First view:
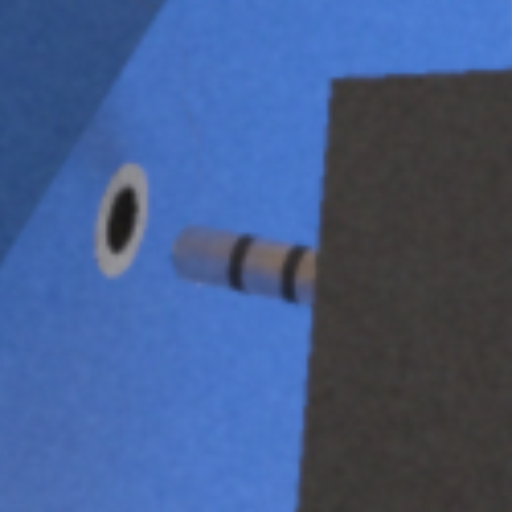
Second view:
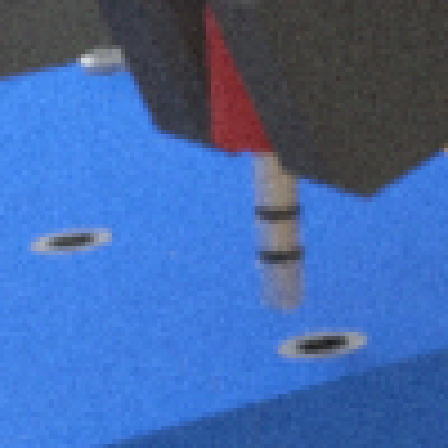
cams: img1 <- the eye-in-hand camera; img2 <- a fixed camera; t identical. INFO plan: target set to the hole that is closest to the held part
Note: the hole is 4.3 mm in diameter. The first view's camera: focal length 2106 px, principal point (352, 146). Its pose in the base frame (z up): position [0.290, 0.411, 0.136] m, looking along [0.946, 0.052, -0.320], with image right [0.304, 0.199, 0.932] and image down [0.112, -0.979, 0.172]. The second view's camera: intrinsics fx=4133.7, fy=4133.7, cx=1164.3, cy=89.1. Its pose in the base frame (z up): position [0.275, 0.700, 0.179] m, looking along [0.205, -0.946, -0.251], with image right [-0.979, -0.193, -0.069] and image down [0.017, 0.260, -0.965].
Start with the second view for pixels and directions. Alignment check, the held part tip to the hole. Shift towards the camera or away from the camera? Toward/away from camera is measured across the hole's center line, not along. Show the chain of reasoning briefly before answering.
The second view: tip at (283, 307), hole at (322, 345)
The first view: tip at (180, 250), hole at (121, 219)
Let g be the gap along the axis, d the offset away from the second view's camera, and s the offset to the right in the second view
s ≈ -2.6 mm
In the second view it looks 3.3 mm out along the axis: 0.96 g + 0.29 d = 3.3
In the first view it looks 1.1 mm across the axis (down is positive): 0.91 d + 0.42 s = 1.1
Solving: g = 2.7 mm, d = 2.4 mm
Answer: towards

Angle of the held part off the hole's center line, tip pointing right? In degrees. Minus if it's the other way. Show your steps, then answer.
Tip at (283, 307)
10 mm back along its center line: (277, 186)
If it were straight, that would be at (268, 185)
The difference has a component of 9.0 px right
At about 13.09 px/mm, that's 9.0 / 13.09 = 0.7 mm
Its back end leans asin(0.7 / 10) = 4° that way, so its tip points left
Answer: -4
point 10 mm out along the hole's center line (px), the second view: (307, 223)
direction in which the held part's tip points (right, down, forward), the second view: [-0.01, 0.96, 0.27]
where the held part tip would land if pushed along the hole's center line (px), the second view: (288, 340)
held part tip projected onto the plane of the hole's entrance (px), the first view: (140, 242)
